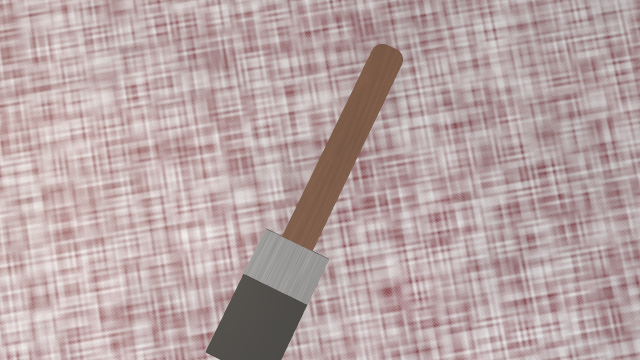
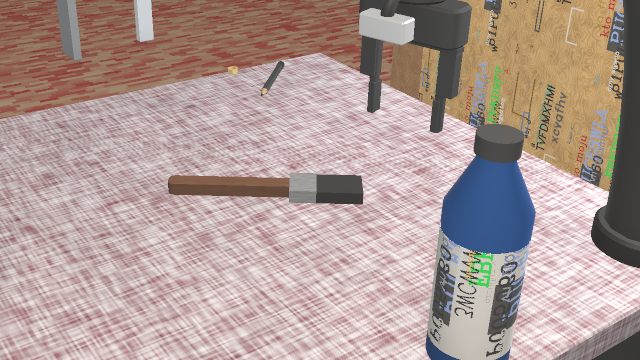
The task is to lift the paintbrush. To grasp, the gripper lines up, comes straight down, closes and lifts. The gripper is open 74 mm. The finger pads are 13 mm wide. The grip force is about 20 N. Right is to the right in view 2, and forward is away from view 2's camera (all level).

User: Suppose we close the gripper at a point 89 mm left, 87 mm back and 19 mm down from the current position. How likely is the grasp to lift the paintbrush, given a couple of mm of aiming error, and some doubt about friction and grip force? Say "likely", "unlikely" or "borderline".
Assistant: unlikely
